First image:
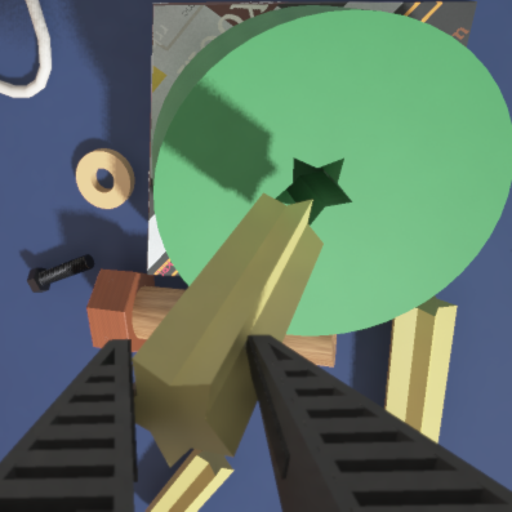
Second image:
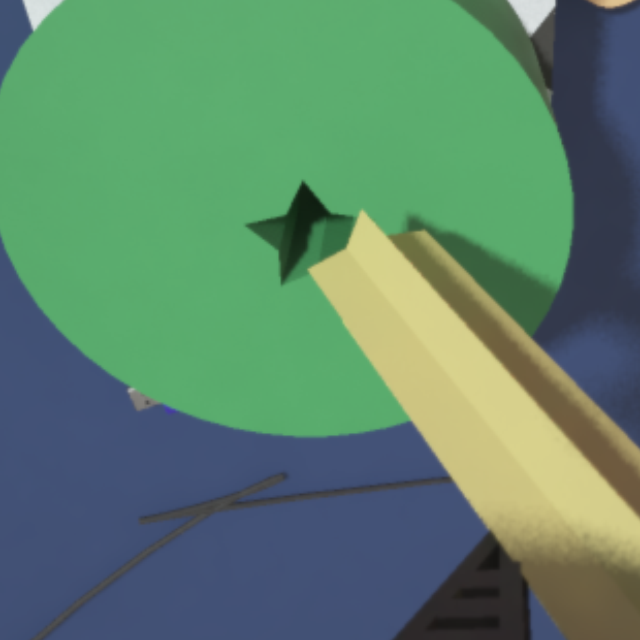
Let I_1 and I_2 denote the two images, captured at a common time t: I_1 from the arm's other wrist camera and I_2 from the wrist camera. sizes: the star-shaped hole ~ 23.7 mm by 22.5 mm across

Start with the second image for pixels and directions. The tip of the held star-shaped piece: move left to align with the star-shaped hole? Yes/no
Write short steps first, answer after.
Tip at [370, 266], star-shaped hole at [312, 240]
Gap along the axis ≈ 16.4 mm
Pushed straight in, it lands at [375, 215]
Its miss has a component of 58.7 px right
Scale that way ≈ 5.57 px/mm
Offset = 58.7 / 5.57 = 10.5 mm
Answer: yes
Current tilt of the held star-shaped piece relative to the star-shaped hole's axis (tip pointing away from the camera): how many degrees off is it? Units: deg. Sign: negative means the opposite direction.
7
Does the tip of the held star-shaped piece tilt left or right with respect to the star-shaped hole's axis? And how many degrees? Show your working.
Tip at [370, 266]
50 mm back along its center line: [529, 459]
If it were straight, that would be at [349, 504]
The difference has a component of 172.4 px right
At about 8.19 px/mm, that's 172.4 / 8.19 = 21.1 mm
Its tail end leans asin(21.1 / 50) = 25° that way, so its tip points left
Answer: 25 degrees left
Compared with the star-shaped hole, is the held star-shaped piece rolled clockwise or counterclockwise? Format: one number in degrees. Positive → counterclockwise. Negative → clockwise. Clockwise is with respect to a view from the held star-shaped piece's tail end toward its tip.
2
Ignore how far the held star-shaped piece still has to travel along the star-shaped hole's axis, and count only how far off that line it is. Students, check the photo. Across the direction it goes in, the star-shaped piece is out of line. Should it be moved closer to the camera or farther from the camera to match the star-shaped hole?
Farther
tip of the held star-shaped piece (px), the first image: [285, 225]
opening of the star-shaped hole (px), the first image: [314, 189]
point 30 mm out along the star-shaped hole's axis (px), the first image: [349, 232]
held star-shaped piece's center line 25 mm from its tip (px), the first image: [261, 265]
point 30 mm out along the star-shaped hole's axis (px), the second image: [292, 344]
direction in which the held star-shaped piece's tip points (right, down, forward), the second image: [-0.48, -0.51, 0.71]
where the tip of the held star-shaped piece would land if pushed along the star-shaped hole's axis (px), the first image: [271, 203]
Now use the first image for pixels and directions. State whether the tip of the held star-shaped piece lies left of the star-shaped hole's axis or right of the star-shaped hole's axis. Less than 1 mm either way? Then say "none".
left
